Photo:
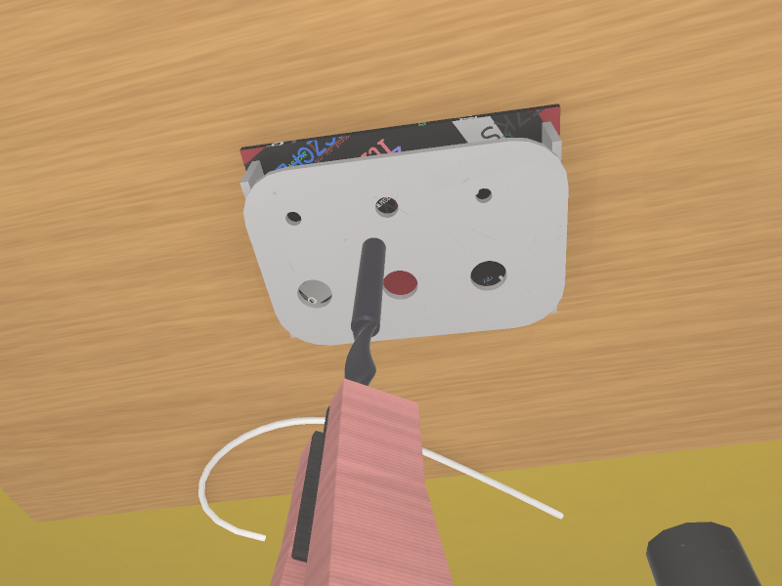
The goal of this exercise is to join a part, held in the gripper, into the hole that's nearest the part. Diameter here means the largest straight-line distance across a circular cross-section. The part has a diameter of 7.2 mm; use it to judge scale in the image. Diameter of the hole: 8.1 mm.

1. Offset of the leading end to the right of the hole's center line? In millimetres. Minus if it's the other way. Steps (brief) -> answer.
Leading end at [374, 246], hole at [386, 207]
Gap along the axis ≈ 32.3 mm
Pushed straight in, it lands at [379, 198]
Its miss has a component of 8.6 px to the left
Scale that way ≈ 2.86 px/mm
Offset = 8.6 / 2.86 = 3.0 mm
Answer: -3.0
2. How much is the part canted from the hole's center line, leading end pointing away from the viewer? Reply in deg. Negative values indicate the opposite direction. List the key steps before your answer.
If it were straight, the part would be seen about 32° from end-on
It's seen about 32° from end-on
Its back end leans 32 - 32 = 0°
Answer: 0
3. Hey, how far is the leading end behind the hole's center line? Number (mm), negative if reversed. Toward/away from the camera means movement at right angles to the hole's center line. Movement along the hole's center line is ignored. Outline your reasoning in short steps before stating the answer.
Leading end at [374, 246], hole at [386, 207]
Gap along the axis ≈ 32.3 mm
Pushed straight in, it lands at [379, 198]
Its miss has a component of 8.5 px toward the viewer
Scale that way ≈ 2.57 px/mm
Offset = 8.5 / 2.57 = 3.3 mm
Answer: -3.3
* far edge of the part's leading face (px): [373, 254]
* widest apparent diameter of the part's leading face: 19 px
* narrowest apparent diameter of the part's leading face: 16 px
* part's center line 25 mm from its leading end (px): [368, 295]
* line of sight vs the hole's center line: 28°
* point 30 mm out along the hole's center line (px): [383, 252]
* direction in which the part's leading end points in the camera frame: [0.04, -0.58, 0.81]
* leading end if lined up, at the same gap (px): [383, 256]
